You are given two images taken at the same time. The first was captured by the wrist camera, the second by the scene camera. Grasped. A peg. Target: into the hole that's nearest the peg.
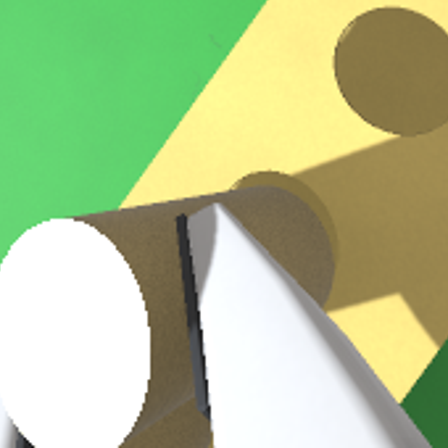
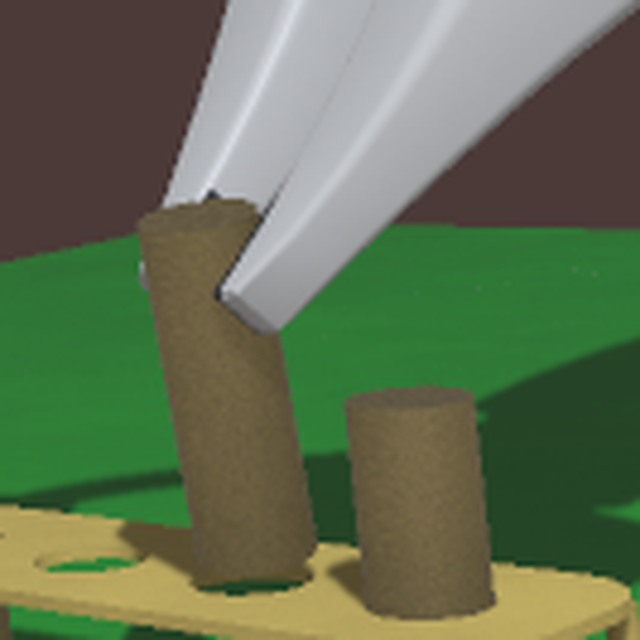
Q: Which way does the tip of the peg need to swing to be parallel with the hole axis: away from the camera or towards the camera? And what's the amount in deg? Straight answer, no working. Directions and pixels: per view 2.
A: towards, 8°
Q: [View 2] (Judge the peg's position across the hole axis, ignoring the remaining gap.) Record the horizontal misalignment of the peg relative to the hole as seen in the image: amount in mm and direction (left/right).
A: 1.4 mm right
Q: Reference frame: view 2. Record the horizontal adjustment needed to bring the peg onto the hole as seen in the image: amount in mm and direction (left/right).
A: 1.4 mm left
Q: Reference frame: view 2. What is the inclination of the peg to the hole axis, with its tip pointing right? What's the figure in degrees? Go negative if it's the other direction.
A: 4
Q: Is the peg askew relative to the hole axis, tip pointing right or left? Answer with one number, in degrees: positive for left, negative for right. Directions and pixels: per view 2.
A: -4
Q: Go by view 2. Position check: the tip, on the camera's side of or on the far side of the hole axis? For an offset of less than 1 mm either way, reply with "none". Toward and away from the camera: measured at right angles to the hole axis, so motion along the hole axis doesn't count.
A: none
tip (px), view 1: x=272, y=253
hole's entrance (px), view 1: x=275, y=237
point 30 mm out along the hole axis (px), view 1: x=223, y=290
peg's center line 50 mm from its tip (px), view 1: x=93, y=321
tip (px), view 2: x=257, y=552
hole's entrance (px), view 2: x=251, y=579
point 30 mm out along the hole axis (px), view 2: x=231, y=389
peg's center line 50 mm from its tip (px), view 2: x=202, y=247
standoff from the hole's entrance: 4.1 mm
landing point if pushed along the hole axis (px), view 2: x=259, y=578
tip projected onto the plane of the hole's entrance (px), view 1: x=278, y=247
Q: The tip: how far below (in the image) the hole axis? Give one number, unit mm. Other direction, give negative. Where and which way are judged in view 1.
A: 1.4
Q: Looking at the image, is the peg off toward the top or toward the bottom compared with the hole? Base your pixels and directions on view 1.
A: It's off toward the bottom of the image.
